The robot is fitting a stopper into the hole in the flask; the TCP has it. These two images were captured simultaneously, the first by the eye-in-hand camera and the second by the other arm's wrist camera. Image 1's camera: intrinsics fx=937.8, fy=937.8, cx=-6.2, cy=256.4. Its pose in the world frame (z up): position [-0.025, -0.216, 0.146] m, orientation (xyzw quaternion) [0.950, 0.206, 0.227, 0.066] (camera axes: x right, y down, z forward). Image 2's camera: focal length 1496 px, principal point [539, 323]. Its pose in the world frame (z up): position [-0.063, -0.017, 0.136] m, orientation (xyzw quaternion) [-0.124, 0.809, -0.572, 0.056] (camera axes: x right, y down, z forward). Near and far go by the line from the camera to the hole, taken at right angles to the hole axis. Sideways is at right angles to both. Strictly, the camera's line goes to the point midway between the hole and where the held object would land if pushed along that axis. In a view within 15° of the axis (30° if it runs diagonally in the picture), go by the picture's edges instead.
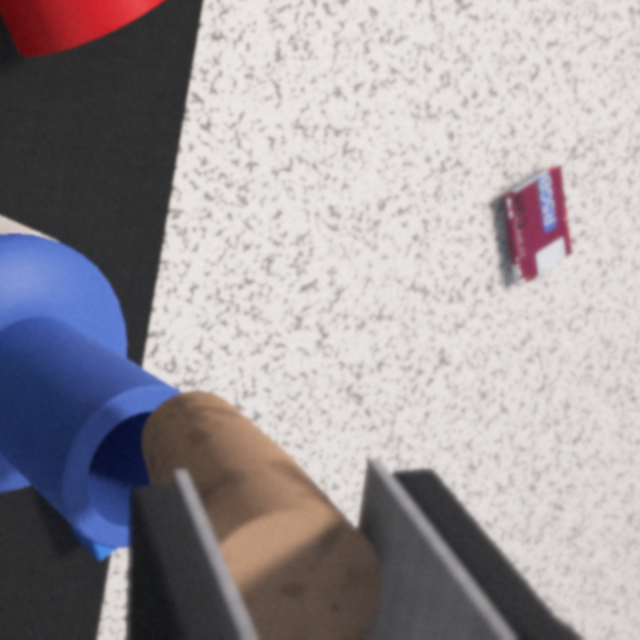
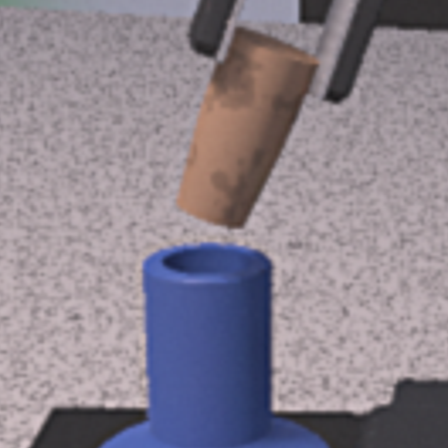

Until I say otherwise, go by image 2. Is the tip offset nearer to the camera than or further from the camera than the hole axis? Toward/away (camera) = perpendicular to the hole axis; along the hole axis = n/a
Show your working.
Image 2: tip at [210, 213], hole at [207, 260]
Image 1: tip at [193, 438], hole at [141, 469]
Let g be the gap along the axis, d the offset away from image 2's camera, and s the offset to the right in image 2
s ≈ 0.6 mm
In image 2 it looks 7.6 mm out along the axis: 0.95 g + 0.3 d = 7.6
In image 1 it looks -6.1 mm across the axis (down is positive): 0.74 d + 0.67 s = -6.1
Solving: g = 10.8 mm, d = -8.8 mm
=> nearer
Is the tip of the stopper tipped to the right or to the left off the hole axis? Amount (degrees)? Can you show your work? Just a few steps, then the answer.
Tip at [210, 213]
20 mm back along its center line: [253, 100]
If it were straight, that would be at [207, 91]
The difference has a component of 45.7 px to the right
At about 6.48 px/mm, that's 45.7 / 6.48 = 7.1 mm
Its tail end leans asin(7.1 / 20) = 21° that way, so its tip points to the left
=> 21° left
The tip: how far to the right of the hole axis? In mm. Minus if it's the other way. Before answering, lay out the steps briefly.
Tip at [210, 213], hole at [207, 260]
Gap along the axis ≈ 10.8 mm
Pushed straight in, it lands at [212, 277]
Its miss has a component of 3.7 px to the right
Scale that way ≈ 6.15 px/mm
Offset = 3.7 / 6.15 = 0.6 mm
=> 0.6
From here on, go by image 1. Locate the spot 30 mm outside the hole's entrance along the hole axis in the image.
[313, 603]
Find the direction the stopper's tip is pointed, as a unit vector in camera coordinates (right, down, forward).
[-0.06, -0.24, 0.97]
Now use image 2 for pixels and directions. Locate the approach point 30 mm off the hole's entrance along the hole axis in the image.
[203, 85]
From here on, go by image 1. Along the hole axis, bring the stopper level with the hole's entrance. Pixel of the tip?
[139, 403]
